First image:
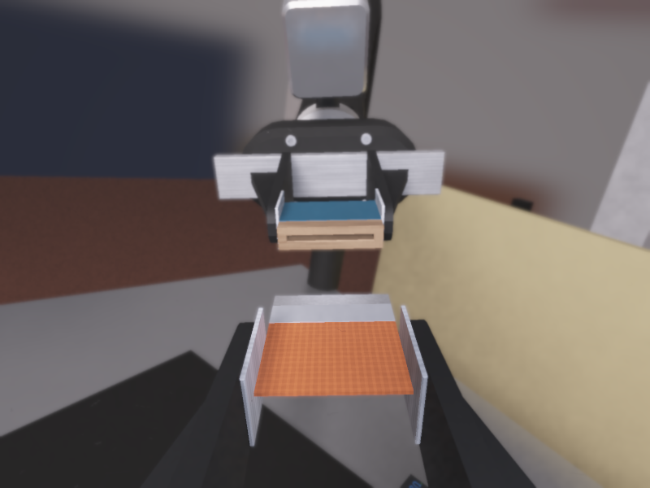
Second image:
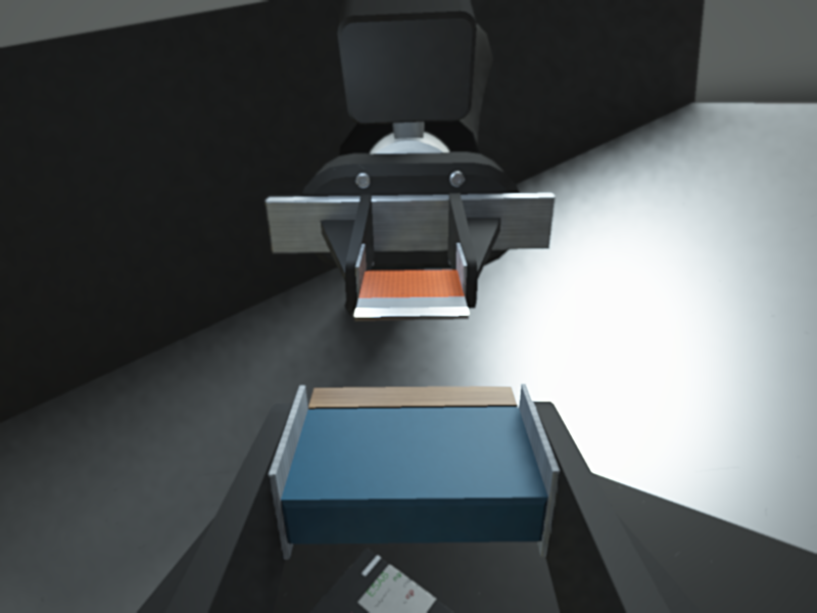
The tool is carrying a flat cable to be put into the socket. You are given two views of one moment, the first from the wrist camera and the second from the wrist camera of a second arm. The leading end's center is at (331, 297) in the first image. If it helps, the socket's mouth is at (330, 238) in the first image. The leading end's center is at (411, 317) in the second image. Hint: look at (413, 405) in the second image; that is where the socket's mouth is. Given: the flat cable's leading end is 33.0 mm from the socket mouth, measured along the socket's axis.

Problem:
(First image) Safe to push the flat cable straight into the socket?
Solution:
Yes. It's lined up and straight, so guide it straight in.
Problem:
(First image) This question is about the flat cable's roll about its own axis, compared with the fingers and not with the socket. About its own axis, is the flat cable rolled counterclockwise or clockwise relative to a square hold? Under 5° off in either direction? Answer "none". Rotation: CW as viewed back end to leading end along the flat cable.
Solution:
none
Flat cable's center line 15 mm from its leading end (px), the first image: (332, 339)
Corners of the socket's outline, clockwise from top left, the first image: (286, 236), (374, 234), (373, 239), (287, 241)
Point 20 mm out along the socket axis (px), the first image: (331, 269)
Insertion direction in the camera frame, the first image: [0.00, -0.42, 0.91]
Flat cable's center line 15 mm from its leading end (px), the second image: (411, 291)
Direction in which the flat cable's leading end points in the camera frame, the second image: [0.00, 0.42, -0.91]
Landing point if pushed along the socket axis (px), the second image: (413, 405)
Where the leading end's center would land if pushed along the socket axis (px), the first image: (330, 238)
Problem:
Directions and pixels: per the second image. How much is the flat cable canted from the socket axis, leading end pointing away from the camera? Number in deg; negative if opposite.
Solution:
0
